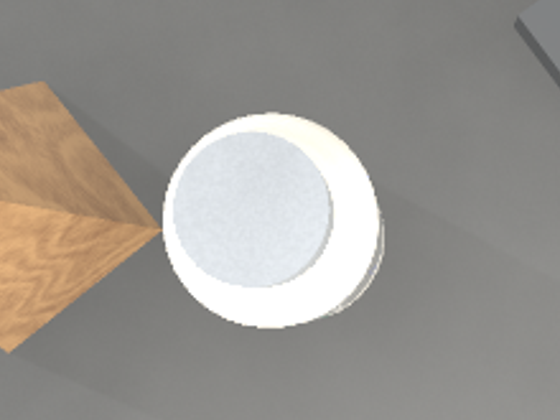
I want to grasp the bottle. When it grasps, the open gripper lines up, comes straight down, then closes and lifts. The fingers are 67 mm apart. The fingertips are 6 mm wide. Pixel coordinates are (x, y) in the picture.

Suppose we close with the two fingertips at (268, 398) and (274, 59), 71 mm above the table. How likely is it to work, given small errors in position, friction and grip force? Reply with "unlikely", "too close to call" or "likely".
likely
